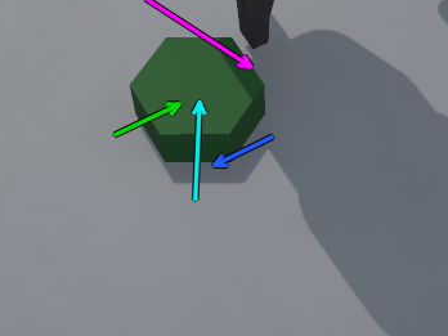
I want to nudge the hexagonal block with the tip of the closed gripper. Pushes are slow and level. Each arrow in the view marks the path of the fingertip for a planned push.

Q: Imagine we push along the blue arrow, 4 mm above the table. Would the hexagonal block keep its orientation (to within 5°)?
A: No
